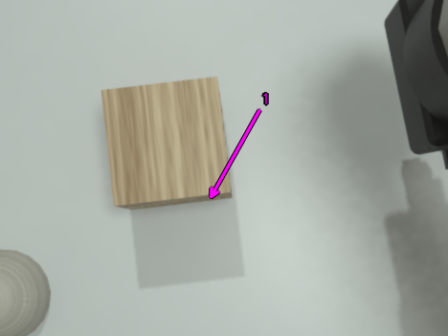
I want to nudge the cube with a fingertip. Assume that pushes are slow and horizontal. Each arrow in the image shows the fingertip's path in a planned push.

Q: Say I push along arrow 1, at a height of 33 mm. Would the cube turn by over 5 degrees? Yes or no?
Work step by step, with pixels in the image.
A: The push goes from (259, 110) to (211, 196).
In the image, it goes mostly down.
The center of mass is at (171, 147).
The push's line passes right of the center of mass.
Pushing down, right of the center of mass, turns it clockwise.
Answer: Yes
